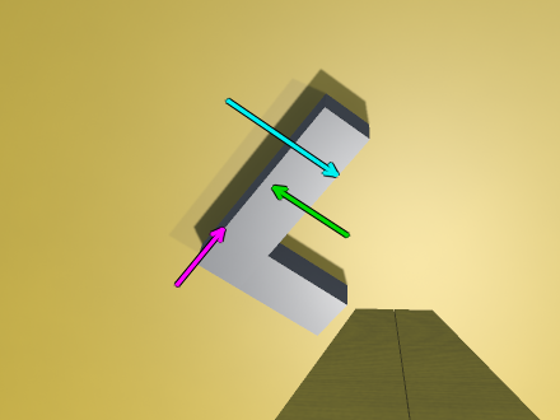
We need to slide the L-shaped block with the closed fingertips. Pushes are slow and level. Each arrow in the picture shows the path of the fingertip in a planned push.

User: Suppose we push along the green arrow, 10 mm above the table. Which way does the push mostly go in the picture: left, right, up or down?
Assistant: left

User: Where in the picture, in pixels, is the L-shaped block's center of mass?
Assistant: [285, 226]

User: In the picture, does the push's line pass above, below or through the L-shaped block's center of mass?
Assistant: Above it

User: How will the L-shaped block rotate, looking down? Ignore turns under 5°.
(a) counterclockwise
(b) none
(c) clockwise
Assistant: a
